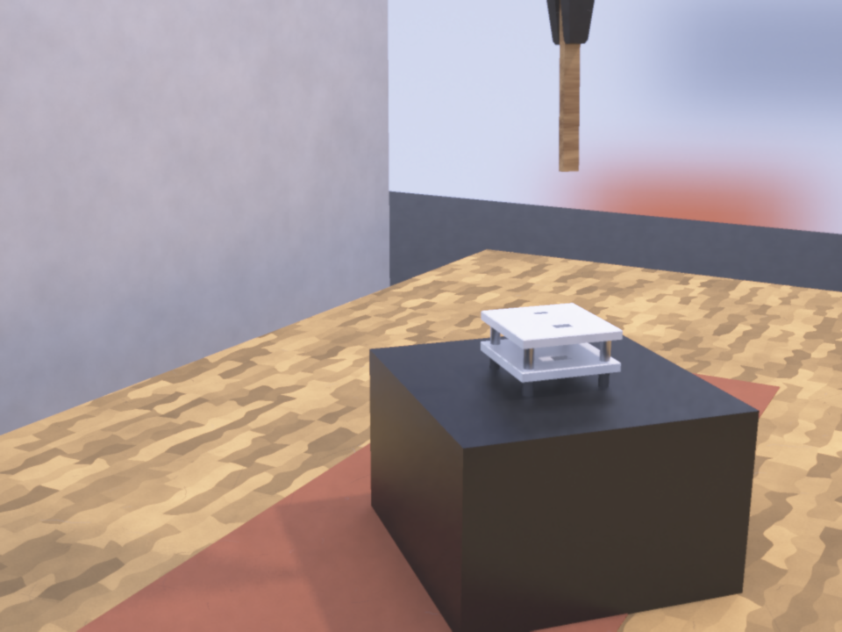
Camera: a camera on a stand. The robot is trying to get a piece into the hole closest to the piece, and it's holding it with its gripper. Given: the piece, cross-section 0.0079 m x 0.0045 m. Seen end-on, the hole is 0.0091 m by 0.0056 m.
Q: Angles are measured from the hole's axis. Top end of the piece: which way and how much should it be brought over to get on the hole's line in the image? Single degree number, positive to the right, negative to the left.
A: 2°

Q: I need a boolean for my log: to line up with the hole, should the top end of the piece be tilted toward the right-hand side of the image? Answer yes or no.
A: yes

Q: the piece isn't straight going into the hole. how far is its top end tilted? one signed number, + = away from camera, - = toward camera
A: +4°

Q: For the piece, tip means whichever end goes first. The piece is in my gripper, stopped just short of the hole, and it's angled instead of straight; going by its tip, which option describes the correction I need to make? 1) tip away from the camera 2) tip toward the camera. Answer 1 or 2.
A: 1
